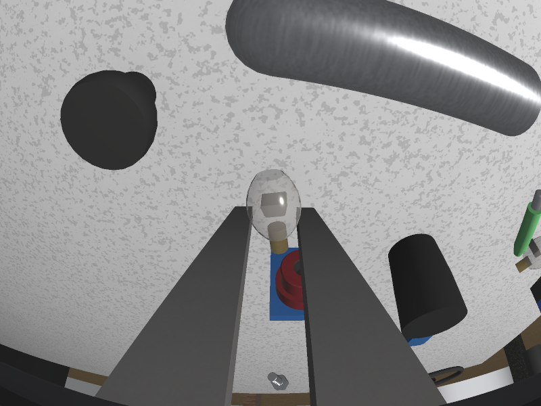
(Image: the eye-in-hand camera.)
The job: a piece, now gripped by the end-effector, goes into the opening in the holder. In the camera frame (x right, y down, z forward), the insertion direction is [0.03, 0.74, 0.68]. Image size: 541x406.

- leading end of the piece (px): (279, 248)
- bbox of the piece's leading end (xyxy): [270, 243, 288, 254]
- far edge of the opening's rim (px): (304, 259)
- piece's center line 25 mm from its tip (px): (271, 186)
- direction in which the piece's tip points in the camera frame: [0.13, 0.87, 0.47]
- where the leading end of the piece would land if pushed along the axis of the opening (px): (279, 260)
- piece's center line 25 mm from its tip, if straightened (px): (279, 196)
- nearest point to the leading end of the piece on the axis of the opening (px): (305, 255)

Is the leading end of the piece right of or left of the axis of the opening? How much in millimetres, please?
left, 9.3 mm

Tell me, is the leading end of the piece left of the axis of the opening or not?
yes

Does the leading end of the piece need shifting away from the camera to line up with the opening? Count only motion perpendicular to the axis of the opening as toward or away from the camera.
no

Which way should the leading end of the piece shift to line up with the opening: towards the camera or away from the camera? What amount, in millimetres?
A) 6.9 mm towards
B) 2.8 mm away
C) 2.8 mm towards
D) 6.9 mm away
C

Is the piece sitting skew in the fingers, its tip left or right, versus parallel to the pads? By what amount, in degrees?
right, 8°

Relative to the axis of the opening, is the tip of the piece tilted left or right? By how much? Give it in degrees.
right, 7°

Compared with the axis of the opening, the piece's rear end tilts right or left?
left

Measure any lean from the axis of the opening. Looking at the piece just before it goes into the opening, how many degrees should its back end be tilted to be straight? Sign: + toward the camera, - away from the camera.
+13°
